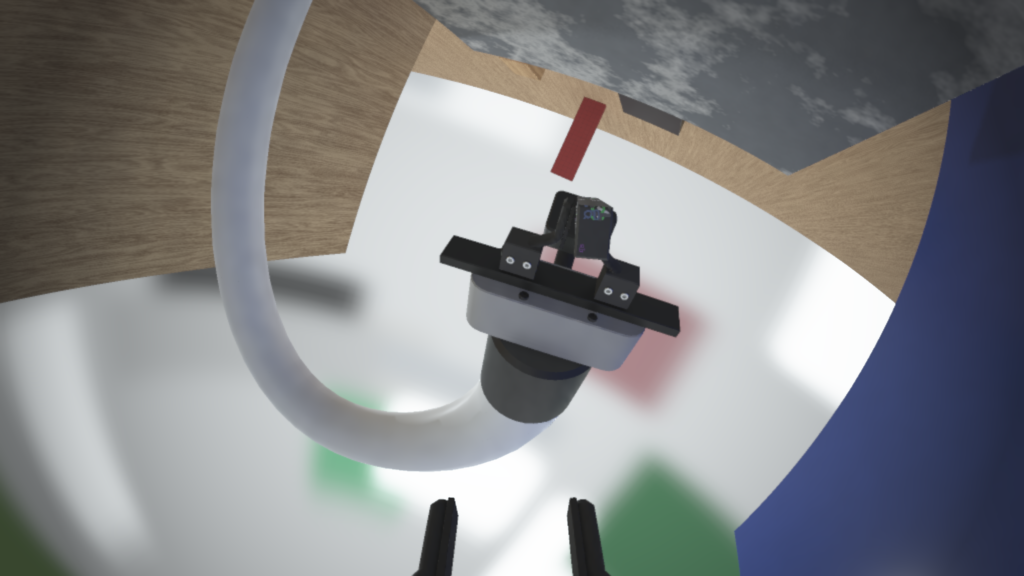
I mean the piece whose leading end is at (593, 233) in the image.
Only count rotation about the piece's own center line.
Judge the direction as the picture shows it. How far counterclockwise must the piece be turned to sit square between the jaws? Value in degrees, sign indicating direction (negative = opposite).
-13
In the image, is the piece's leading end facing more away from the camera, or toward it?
Toward
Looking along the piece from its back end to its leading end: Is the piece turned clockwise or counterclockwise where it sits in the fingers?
Clockwise
